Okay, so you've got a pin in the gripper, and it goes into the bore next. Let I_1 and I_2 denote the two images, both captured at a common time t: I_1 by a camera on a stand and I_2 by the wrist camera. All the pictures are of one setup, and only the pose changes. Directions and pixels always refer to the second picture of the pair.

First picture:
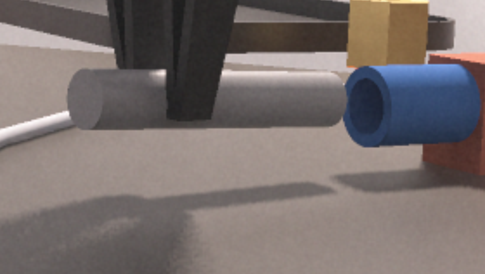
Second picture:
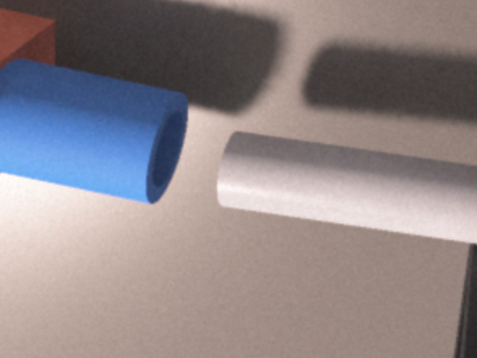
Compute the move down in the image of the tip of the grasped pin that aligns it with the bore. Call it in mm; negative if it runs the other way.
-1

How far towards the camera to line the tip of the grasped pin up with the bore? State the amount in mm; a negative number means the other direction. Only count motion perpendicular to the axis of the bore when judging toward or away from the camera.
-2

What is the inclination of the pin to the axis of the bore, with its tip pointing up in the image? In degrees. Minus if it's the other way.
-3

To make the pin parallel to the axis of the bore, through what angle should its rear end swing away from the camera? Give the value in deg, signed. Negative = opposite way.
+6
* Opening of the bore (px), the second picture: [168, 148]
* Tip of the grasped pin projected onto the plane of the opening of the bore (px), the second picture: [163, 154]

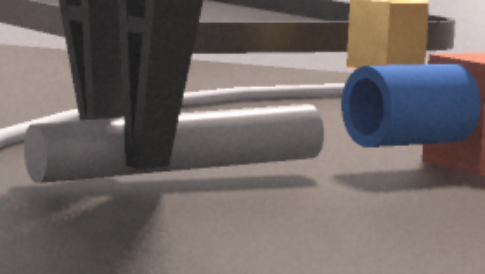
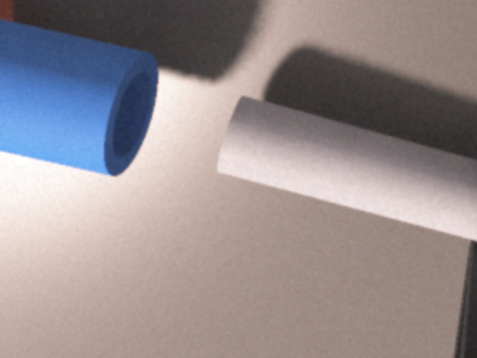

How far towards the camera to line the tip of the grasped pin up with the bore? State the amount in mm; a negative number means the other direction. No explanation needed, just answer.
+6

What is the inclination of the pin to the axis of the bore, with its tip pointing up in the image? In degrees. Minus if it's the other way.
+3

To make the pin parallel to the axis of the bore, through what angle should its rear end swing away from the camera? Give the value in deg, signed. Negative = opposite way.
-5
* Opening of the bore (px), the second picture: [133, 114]
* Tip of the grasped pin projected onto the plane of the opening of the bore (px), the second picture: [147, 114]

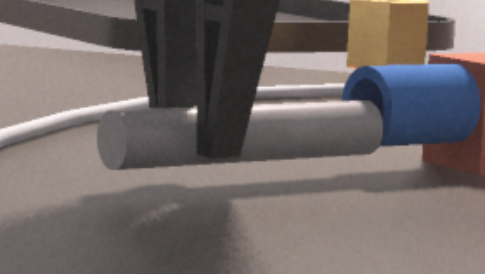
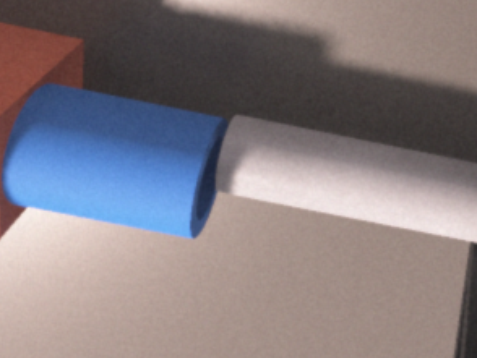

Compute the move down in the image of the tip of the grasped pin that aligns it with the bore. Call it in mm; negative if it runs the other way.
+4

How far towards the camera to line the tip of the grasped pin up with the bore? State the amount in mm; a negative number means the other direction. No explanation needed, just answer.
+2

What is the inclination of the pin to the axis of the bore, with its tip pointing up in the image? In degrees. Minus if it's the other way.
0

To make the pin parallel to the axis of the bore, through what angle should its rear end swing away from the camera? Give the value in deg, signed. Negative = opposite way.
0
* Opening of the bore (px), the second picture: [210, 177]
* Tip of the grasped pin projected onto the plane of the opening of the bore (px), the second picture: [220, 151]

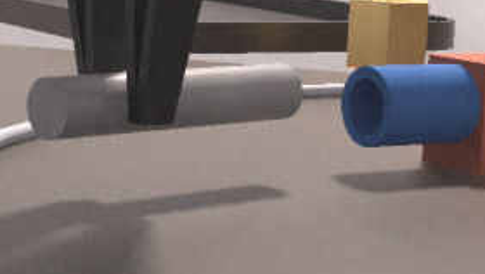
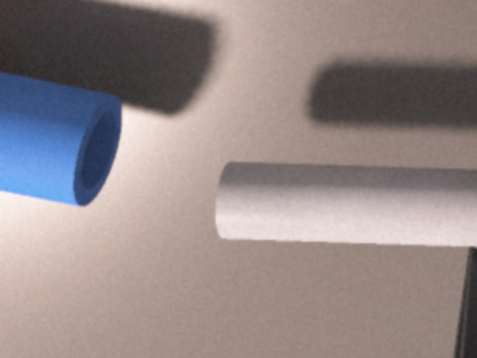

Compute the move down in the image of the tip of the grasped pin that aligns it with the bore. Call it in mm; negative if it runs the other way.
-3

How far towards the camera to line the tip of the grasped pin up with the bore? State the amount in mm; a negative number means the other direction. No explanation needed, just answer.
-2

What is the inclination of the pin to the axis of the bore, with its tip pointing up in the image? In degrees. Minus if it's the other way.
-9

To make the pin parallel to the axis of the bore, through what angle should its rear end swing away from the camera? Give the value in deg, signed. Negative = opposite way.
+7
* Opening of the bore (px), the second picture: [99, 150]
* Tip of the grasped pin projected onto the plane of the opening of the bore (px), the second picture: [88, 172]

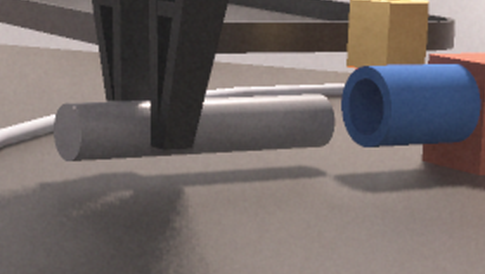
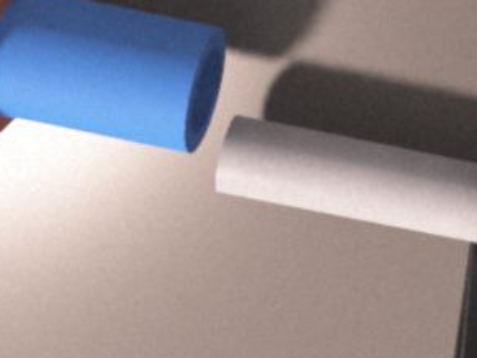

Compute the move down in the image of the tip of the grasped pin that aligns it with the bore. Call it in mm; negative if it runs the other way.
-8

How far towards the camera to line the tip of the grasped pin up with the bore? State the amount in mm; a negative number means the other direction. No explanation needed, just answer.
+11

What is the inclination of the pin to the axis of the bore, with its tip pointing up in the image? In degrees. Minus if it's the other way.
0

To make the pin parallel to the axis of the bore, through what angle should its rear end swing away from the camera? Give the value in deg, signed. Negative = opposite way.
0
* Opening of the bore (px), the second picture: [206, 90]
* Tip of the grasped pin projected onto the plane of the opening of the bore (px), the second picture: [208, 148]

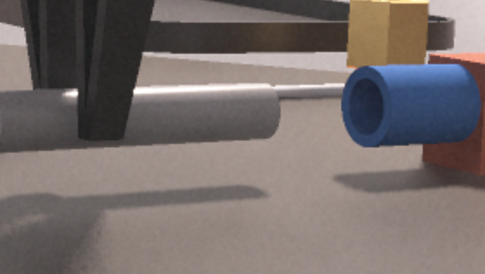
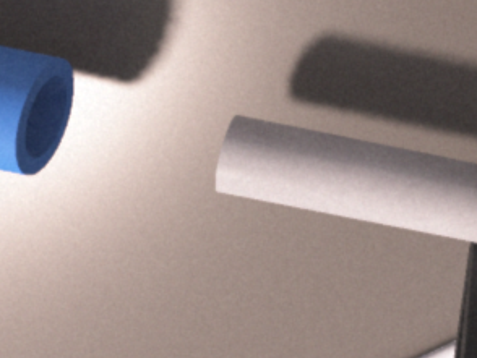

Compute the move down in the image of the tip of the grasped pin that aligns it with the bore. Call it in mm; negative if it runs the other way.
0

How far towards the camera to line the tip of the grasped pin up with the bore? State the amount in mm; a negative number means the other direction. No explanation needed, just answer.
0

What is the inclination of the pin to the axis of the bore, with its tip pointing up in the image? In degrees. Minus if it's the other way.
0

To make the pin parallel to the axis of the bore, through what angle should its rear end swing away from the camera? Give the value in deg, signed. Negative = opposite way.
0
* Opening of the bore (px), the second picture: [47, 116]
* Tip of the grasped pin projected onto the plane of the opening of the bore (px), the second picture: [47, 116]
